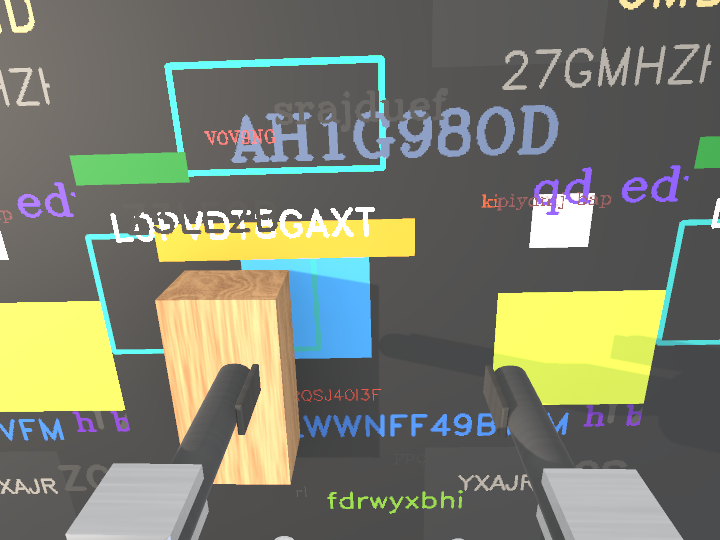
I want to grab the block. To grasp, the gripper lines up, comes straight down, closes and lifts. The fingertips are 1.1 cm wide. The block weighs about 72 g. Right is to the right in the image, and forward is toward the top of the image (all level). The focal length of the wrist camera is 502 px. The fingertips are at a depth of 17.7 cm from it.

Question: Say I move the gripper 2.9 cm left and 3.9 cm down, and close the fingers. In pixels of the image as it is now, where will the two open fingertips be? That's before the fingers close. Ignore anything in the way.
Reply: [211, 324] and [396, 325]

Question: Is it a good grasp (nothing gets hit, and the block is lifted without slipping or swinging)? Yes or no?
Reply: No
